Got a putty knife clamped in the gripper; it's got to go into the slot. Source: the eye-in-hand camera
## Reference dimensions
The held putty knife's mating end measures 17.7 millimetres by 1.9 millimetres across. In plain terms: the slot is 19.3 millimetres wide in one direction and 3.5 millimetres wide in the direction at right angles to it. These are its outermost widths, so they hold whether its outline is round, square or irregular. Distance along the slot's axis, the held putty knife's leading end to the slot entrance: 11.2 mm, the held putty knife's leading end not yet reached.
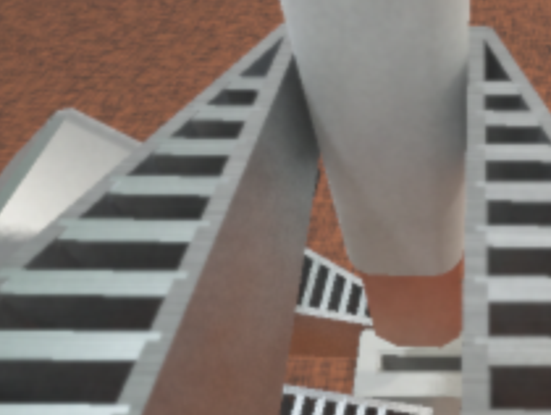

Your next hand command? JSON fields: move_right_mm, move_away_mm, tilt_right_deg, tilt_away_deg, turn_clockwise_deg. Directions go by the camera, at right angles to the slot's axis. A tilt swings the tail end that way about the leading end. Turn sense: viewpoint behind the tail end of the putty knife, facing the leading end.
{"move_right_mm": 0.0, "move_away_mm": 0.0, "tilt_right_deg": 0, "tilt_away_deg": 0, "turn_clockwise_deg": 0}
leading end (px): (419, 344)
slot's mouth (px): (421, 362)
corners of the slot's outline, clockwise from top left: (380, 353), (463, 354), (462, 370), (379, 369)
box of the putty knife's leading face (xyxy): [397, 342, 441, 347]
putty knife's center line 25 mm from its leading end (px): (414, 297)
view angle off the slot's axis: 18°
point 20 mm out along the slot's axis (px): (417, 329)
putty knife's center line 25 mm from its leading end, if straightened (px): (414, 297)
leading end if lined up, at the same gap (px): (419, 344)
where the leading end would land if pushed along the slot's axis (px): (421, 362)
